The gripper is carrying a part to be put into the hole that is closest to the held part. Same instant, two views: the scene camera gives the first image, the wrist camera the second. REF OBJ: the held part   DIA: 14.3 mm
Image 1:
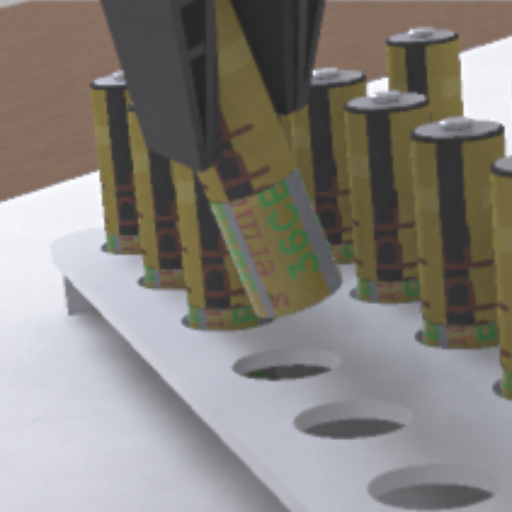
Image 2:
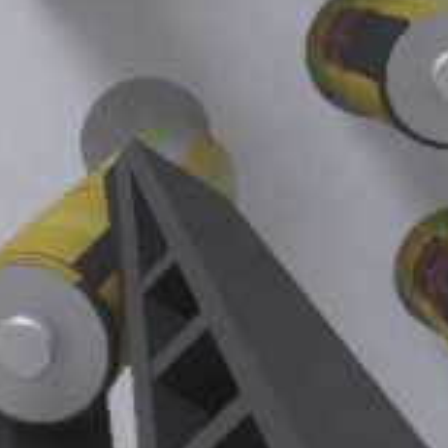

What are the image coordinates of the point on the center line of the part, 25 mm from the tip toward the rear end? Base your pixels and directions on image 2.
(118, 246)
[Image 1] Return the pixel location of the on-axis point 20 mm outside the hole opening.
(276, 241)
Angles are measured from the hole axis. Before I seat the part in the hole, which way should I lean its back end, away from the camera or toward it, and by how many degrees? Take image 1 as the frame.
Away from the camera, by 3 degrees.
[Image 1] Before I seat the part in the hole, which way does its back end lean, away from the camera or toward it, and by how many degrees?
Toward the camera, by 3 degrees.
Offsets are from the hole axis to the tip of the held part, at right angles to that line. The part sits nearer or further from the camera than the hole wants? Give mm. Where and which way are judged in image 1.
Nearer, 3.0 mm.
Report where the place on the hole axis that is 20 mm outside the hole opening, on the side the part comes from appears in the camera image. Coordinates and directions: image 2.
(152, 172)
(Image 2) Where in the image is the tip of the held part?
(177, 181)
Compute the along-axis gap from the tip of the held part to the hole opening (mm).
11.4
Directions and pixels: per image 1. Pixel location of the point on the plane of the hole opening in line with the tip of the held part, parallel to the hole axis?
(305, 368)
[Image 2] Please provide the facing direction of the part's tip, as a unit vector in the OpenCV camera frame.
[0.36, -0.21, 0.91]
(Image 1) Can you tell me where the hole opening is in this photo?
(286, 363)
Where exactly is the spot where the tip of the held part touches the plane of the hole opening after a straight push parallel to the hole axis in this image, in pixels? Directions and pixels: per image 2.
(172, 164)
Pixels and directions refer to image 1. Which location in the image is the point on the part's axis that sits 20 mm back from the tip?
(252, 182)
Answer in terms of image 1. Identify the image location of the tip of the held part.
(300, 298)
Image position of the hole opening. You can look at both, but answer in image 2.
(146, 143)
